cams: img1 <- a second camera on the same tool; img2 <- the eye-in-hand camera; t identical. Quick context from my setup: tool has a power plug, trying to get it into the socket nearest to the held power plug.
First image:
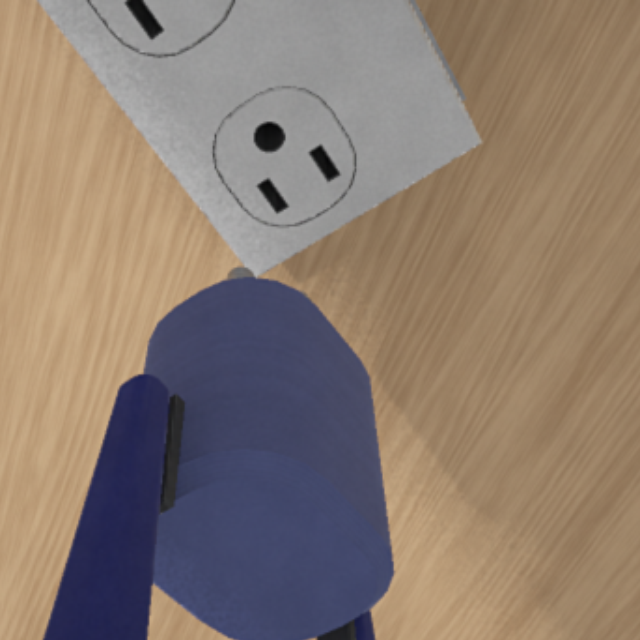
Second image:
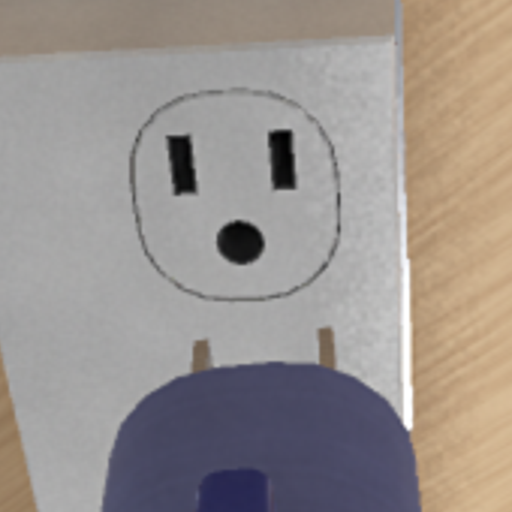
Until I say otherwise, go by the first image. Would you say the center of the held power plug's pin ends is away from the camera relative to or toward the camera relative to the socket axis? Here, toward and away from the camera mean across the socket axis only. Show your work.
The first image: tip at (262, 301), socket at (285, 160)
The second image: tip at (273, 400), socket at (236, 200)
Let g be the gap along the axis, d the offset away from the first image's camera, and s the offset to the right in the first image
s ≈ -6.3 mm
In the first image it looks 22.2 mm out along the axis: 0.42 g + 0.91 d + 0.03 s = 22.2
In the second image it looks 19.2 mm out along the axis: 0.44 g - 0.86 d - 0.24 s = 19.2
Solving: g = 46.4 mm, d = 3.2 mm
Answer: away
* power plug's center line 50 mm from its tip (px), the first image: (259, 516)
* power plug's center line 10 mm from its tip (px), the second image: (272, 455)
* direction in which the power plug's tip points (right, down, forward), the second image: [0.00, -0.67, 0.74]
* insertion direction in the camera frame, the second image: [0.04, -0.67, 0.74]
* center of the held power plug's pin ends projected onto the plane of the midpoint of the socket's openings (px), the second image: (291, 199)
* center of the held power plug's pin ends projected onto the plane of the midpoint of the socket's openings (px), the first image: (255, 178)
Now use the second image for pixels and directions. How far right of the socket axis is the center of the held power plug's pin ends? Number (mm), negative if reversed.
7.1
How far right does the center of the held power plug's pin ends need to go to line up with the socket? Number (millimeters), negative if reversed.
-7.1
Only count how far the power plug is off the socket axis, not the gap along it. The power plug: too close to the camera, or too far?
Too close
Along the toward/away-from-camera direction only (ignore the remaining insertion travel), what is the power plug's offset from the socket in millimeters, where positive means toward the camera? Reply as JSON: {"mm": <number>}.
{"mm": 1.2}
